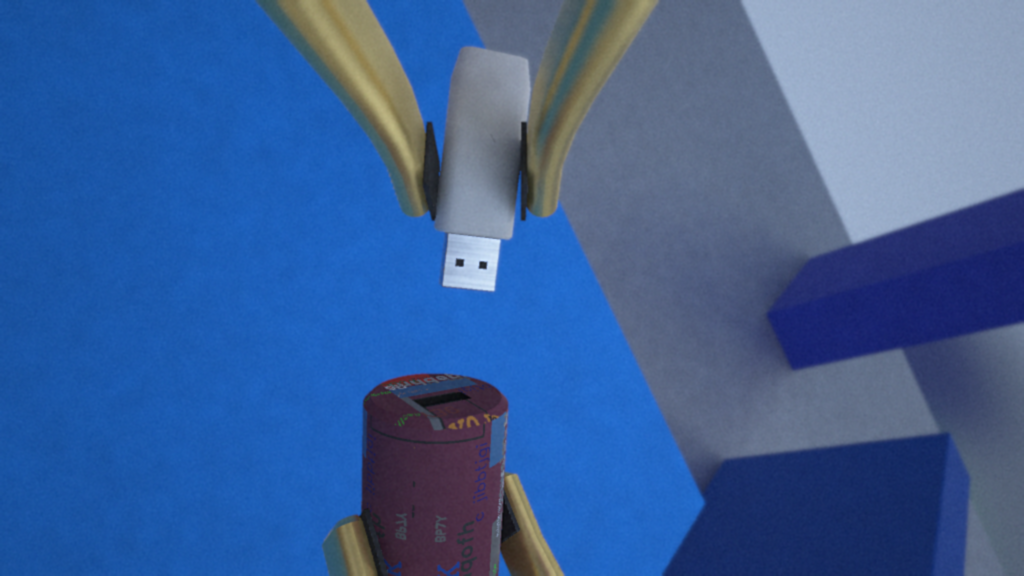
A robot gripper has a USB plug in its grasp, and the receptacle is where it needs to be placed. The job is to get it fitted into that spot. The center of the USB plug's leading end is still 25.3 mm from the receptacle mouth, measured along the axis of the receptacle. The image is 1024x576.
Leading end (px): (466, 288)
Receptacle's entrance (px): (443, 399)
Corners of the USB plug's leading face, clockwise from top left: (438, 284), (489, 289), (494, 291), (441, 286)
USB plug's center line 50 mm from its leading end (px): (493, 60)
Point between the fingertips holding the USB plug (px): (479, 191)
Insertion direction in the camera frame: [-0.06, 0.98, 0.17]
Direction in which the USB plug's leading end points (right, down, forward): [-0.13, 0.99, 0.10]
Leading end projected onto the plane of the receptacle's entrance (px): (461, 395)

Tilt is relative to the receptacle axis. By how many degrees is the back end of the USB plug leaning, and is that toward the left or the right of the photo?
4°, toward the right.

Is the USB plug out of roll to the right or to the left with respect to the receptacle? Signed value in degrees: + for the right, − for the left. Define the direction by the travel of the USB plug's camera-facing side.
-20

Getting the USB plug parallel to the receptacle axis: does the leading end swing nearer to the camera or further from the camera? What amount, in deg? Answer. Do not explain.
Further, 4°

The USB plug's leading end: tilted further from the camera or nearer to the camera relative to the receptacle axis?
Nearer

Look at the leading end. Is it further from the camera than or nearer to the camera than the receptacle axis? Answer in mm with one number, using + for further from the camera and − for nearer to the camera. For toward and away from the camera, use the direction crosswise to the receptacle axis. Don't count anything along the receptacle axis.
2.8

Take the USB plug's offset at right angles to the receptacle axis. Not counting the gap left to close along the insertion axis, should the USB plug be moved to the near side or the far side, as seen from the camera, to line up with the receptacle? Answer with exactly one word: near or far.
near

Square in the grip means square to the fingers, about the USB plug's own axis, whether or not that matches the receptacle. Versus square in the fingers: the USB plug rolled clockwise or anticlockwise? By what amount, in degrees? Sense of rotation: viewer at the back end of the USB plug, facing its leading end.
Anticlockwise, 16°

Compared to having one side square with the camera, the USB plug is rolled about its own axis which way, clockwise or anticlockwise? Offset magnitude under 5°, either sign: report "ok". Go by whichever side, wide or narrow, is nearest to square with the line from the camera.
Anticlockwise
